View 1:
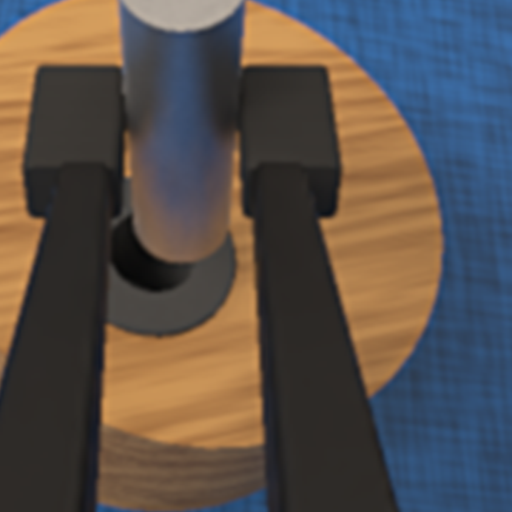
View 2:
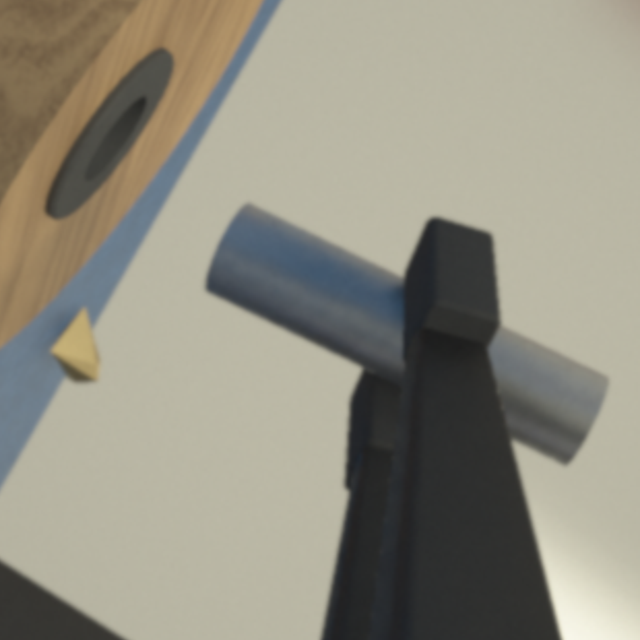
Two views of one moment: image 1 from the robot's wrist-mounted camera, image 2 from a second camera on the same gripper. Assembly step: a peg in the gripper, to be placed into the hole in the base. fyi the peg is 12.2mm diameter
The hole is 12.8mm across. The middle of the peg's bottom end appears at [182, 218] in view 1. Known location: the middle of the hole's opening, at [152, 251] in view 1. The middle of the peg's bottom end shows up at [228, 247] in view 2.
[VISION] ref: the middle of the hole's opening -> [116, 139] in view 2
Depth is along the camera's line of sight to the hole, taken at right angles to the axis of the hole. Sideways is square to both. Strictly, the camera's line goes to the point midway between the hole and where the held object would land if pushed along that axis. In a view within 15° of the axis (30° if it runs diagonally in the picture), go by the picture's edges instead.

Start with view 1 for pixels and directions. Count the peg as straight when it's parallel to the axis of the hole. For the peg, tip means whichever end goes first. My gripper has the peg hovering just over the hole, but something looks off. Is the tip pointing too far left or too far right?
Too far right.

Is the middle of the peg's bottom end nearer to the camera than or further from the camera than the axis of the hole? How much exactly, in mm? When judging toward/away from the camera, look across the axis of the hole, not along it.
4.4 mm nearer

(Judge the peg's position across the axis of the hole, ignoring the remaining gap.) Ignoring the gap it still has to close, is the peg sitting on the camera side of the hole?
Yes

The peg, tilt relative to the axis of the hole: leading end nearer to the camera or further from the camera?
Further

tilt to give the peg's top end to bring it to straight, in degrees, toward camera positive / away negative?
-6.0°
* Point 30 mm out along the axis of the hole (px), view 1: [203, 141]
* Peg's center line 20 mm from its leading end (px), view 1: [182, 137]
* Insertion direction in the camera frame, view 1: [-0.23, 0.51, 0.83]
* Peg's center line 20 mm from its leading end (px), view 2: [375, 319]
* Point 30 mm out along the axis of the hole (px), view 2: [315, 281]
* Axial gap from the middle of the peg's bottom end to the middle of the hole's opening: 18.9 mm
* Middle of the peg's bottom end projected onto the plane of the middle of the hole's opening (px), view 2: [97, 154]
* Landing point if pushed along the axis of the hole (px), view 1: [151, 281]
